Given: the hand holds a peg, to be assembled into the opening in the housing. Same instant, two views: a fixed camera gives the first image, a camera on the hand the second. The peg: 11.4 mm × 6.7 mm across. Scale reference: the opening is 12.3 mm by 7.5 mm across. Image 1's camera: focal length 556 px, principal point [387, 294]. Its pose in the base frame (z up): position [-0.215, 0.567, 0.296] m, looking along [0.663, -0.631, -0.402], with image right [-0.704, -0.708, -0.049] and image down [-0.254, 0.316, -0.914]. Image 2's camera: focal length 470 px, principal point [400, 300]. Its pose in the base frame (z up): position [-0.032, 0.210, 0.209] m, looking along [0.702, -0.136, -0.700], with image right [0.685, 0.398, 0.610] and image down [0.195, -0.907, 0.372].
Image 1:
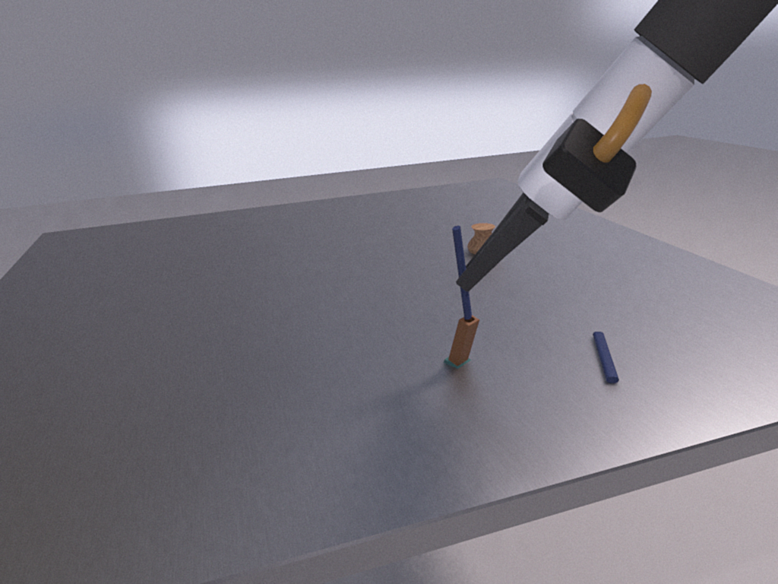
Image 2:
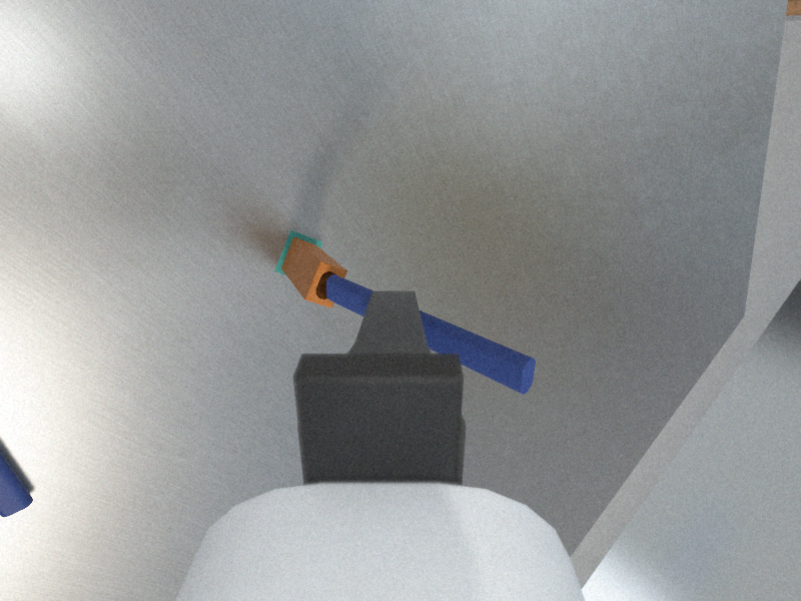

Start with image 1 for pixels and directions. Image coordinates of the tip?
[468, 316]
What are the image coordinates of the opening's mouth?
[469, 319]
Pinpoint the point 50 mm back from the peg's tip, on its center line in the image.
[461, 269]
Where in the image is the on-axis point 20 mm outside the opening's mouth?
[474, 302]
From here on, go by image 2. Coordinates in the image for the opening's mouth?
[326, 285]
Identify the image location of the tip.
[333, 287]
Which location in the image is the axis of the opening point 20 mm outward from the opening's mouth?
[341, 300]
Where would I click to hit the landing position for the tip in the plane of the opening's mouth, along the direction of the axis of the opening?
[331, 286]
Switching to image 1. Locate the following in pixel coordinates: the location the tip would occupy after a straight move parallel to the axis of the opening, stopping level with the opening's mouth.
[467, 318]
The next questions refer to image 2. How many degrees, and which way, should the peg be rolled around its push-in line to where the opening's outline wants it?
27° clockwise.
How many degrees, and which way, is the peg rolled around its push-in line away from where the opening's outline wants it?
27° counterclockwise.
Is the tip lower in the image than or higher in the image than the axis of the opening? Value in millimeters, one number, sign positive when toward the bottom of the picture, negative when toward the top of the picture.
0.6
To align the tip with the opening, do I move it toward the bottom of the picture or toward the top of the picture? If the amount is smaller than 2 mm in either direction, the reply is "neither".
neither
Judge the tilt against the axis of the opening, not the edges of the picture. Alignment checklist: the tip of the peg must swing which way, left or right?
right
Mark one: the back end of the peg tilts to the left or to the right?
right
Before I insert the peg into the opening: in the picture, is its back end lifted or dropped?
Dropped
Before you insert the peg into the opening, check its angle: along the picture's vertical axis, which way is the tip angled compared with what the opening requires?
Up
